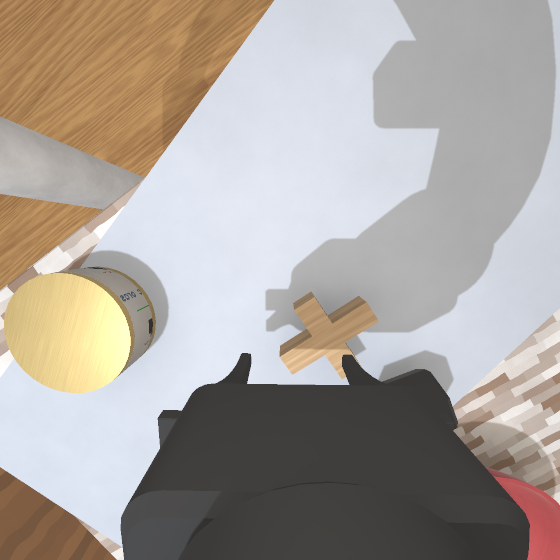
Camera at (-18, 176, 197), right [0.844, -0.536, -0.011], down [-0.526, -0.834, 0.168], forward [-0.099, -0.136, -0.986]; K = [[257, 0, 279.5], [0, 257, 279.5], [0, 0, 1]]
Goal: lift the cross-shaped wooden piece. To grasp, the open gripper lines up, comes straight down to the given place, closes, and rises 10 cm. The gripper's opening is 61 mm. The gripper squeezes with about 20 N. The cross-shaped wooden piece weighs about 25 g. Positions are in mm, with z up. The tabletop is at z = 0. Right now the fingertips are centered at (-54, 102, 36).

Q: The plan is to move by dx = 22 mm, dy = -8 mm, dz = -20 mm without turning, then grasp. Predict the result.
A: It's held firmly, and lifts cleanly.

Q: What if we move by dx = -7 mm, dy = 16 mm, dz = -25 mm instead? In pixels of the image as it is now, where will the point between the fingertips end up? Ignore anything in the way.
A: (275, 332)

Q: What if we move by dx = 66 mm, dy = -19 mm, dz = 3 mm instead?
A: (399, 334)

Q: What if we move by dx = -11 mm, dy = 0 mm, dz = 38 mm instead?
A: (283, 403)
